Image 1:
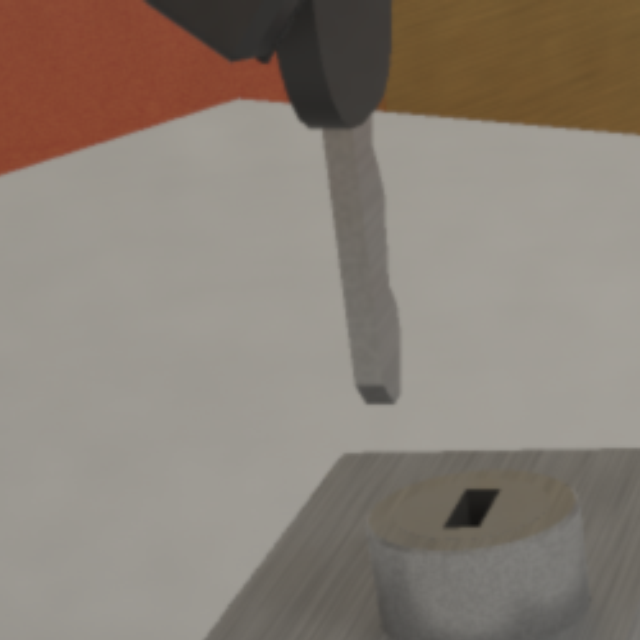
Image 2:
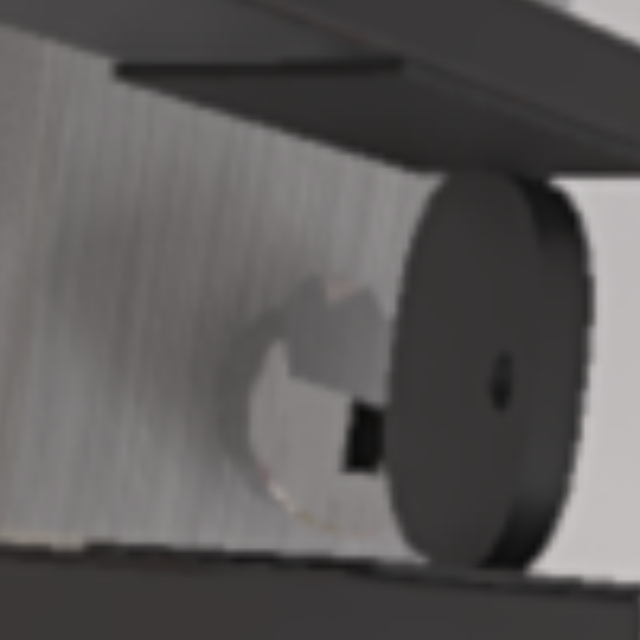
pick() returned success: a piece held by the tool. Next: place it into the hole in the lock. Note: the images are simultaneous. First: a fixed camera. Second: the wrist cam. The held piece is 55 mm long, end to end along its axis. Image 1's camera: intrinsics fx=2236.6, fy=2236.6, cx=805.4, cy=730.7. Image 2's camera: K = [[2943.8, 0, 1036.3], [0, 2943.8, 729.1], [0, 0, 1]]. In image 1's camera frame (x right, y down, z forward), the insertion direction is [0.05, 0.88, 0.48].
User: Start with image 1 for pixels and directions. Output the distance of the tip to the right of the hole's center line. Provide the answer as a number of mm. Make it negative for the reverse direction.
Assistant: -6.9
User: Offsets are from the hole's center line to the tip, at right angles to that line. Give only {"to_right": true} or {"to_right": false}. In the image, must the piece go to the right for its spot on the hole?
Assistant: {"to_right": true}
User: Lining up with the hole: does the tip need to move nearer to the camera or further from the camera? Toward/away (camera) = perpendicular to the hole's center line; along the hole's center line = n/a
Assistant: nearer
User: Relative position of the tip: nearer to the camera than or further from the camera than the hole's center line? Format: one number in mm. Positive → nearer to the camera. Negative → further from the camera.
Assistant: -10.1
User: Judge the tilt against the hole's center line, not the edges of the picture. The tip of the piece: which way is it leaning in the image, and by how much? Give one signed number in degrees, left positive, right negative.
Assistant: 1.5°
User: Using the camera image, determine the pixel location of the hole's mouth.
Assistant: (472, 508)
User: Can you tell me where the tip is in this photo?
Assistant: (383, 399)
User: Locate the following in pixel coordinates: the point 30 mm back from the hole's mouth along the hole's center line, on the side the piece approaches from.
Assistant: (430, 196)
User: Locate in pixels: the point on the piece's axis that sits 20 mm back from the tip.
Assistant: (358, 195)
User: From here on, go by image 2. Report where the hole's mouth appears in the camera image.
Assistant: (368, 419)
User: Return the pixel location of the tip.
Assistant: (300, 320)
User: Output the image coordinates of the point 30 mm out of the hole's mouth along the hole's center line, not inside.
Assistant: (487, 462)
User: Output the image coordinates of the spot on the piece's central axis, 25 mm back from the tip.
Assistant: (405, 350)
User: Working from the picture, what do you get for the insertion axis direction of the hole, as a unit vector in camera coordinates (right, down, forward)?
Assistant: [-0.50, -0.20, 0.84]
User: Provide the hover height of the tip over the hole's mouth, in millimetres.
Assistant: 8.3
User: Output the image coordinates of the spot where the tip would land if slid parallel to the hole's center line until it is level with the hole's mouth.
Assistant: (272, 312)
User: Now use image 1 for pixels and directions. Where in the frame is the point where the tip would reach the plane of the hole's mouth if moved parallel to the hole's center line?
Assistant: (395, 479)
